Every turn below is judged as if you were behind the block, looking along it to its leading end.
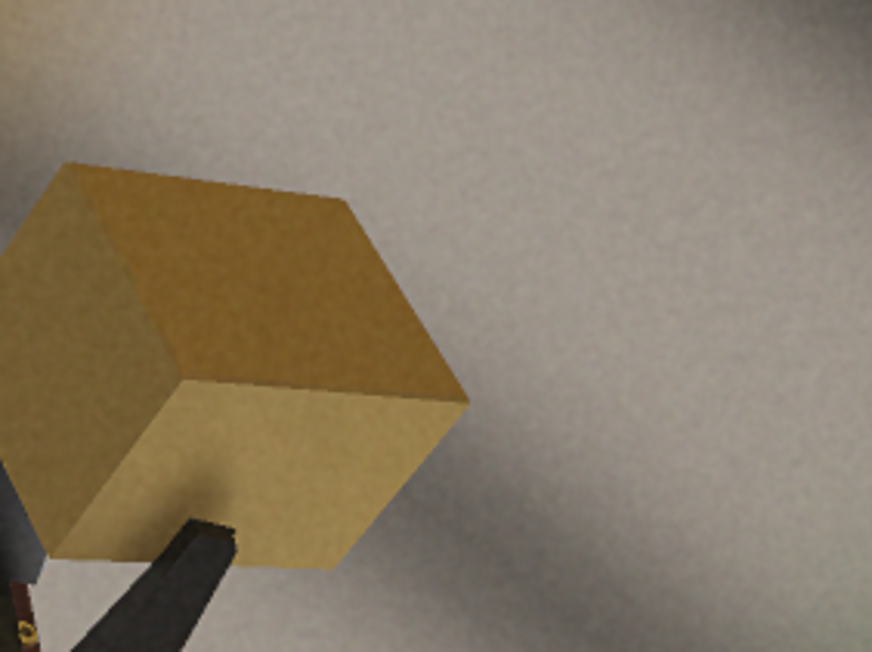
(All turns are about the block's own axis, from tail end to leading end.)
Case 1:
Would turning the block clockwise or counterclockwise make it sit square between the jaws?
Counterclockwise

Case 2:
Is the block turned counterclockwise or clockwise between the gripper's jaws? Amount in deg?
Clockwise, 13.4 degrees
